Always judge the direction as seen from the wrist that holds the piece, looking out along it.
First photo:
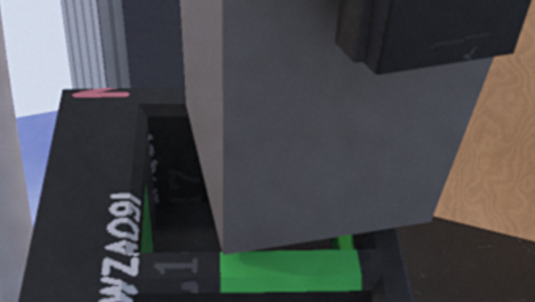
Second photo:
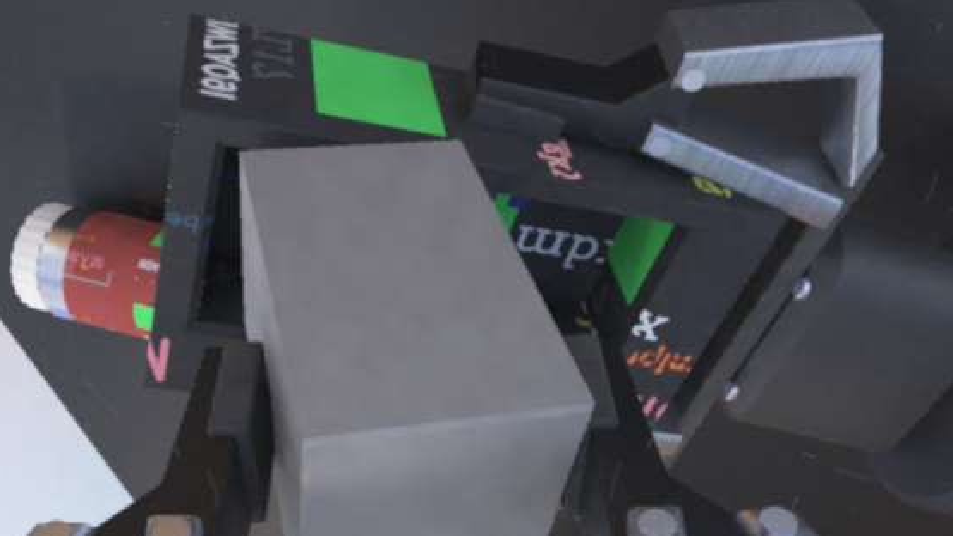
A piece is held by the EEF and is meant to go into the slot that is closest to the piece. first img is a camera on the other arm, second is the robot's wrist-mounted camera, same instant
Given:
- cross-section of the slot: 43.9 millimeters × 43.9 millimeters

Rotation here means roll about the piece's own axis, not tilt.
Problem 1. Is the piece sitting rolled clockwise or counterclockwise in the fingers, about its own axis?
Clockwise

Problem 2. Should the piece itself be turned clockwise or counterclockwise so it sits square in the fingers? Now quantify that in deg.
Counterclockwise, 7°
